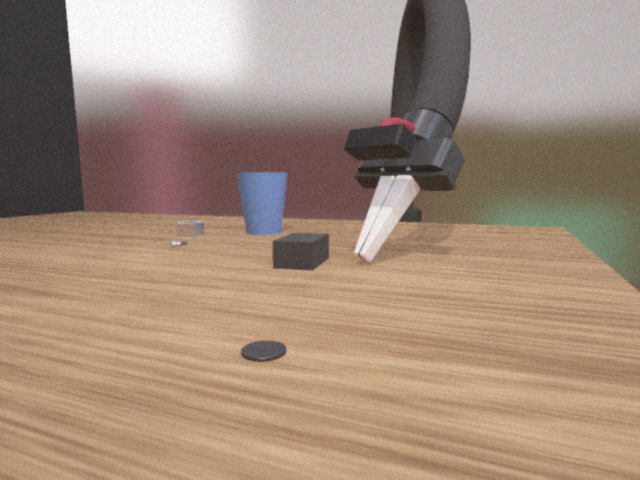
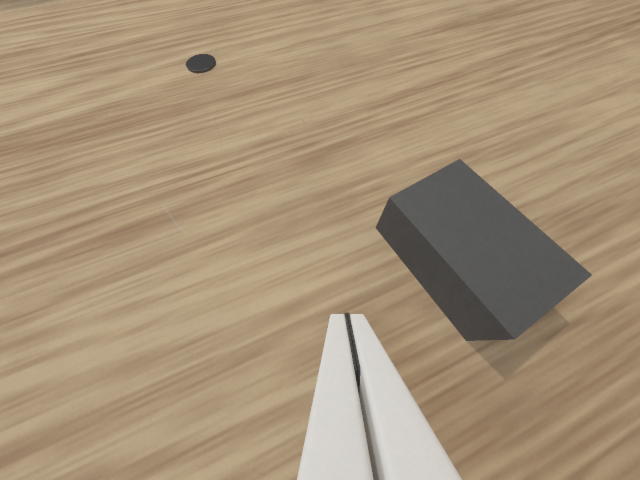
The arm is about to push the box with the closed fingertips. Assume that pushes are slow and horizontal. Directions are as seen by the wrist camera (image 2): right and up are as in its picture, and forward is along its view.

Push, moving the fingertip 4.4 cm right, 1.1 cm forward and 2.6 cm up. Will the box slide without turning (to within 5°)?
Yes.

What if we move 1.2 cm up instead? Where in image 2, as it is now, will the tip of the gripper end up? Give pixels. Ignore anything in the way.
(346, 298)
